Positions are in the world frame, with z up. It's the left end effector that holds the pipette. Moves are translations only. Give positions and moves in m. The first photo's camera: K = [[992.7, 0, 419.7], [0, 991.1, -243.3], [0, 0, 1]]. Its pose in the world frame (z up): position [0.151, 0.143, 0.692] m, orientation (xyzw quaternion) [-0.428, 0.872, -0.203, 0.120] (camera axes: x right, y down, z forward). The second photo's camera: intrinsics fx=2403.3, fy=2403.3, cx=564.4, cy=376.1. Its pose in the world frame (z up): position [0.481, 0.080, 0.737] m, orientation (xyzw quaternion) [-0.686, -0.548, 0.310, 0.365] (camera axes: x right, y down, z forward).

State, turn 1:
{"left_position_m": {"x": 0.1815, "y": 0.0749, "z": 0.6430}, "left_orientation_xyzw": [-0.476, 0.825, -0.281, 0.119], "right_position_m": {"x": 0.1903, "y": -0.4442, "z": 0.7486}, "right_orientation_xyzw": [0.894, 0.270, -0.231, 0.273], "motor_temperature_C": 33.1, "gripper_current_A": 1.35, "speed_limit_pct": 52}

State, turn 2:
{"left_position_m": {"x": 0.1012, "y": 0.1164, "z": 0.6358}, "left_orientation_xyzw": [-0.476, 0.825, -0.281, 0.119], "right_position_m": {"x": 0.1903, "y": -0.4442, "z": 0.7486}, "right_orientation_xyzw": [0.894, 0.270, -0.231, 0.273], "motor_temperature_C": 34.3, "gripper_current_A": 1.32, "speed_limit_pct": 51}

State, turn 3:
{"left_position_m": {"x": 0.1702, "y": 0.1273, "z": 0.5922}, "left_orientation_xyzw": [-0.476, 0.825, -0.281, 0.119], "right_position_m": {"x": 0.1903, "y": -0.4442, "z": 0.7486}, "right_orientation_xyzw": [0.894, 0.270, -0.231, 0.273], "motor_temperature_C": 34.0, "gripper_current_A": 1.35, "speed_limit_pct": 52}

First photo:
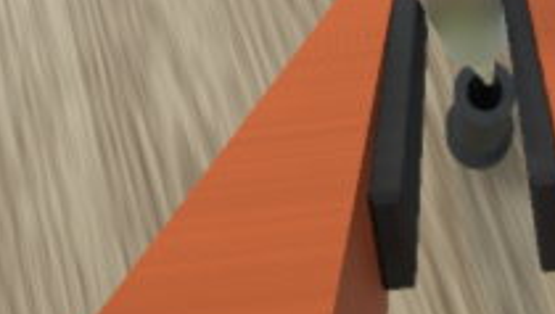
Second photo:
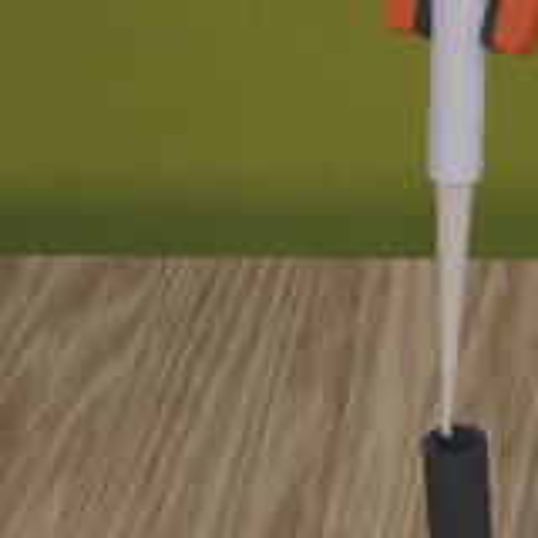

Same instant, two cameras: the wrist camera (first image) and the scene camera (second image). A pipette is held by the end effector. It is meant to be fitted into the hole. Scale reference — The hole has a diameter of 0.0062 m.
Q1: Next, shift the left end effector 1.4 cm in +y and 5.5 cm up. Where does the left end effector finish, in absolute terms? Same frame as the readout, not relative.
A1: {"x": 0.1702, "y": 0.1413, "z": 0.6472}
